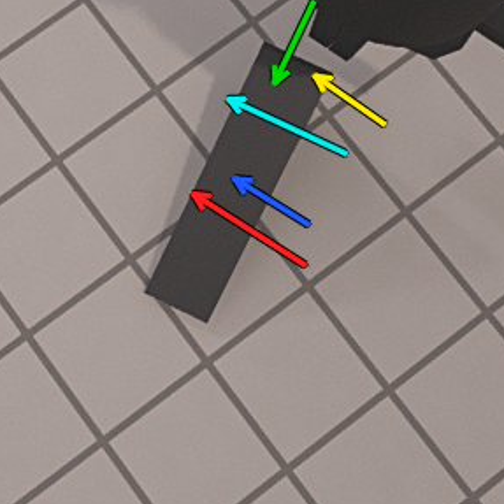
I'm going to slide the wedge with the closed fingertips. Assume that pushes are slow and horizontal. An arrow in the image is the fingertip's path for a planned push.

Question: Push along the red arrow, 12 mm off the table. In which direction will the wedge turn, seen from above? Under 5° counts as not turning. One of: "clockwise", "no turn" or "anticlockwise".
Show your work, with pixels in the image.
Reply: The push goes from (304, 264) to (193, 194).
In the image, it goes mostly left.
The center of mass is at (247, 160).
The push's line passes below the center of mass.
Pushing left, below the center of mass, turns it clockwise.
Answer: clockwise
